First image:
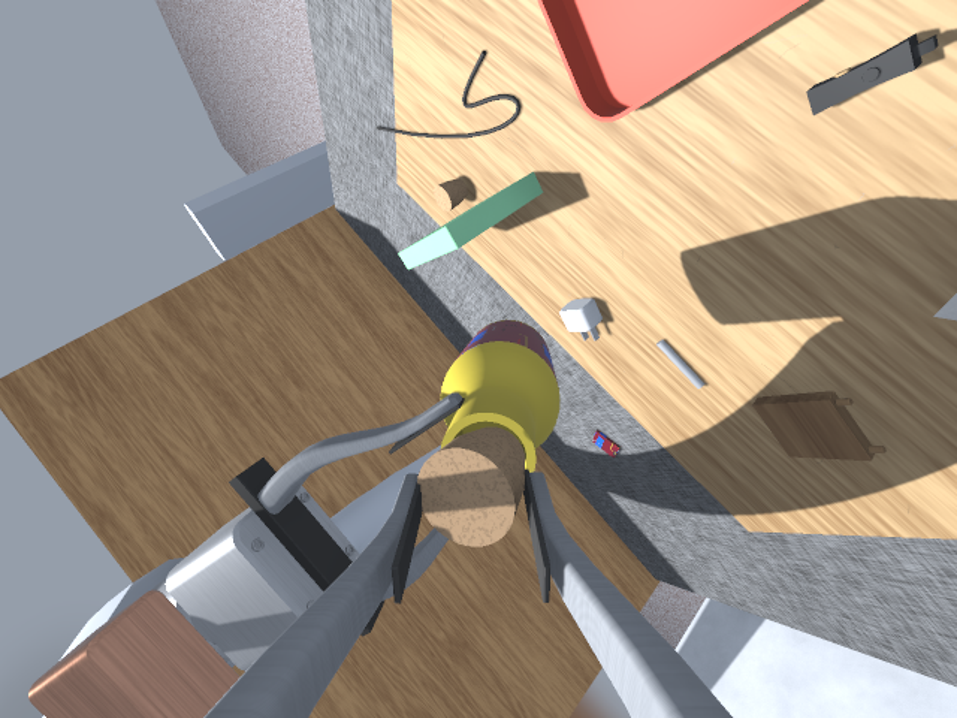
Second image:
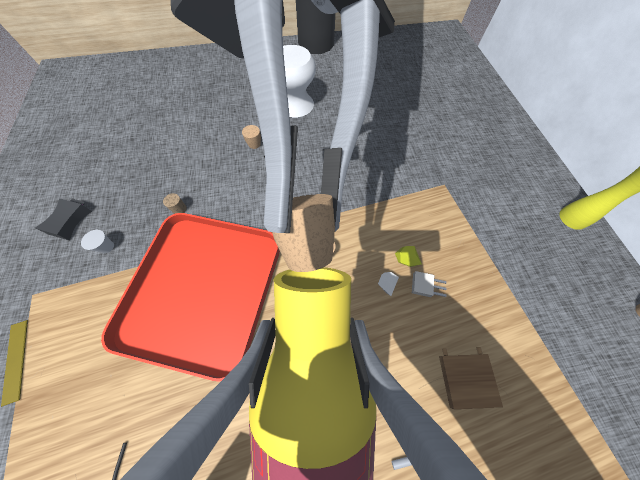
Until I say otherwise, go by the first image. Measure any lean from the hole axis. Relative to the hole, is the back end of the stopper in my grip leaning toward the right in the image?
No

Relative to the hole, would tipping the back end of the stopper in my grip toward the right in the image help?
Yes

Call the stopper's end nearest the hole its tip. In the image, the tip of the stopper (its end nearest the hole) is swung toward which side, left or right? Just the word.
right

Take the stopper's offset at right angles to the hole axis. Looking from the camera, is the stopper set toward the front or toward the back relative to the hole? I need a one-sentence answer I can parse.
It is set toward the front.

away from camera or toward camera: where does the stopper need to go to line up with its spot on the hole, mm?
away from camera, 4.1 mm

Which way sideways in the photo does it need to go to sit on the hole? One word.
left

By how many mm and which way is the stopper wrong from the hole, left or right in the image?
2.3 mm right

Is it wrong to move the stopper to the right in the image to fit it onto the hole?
Yes
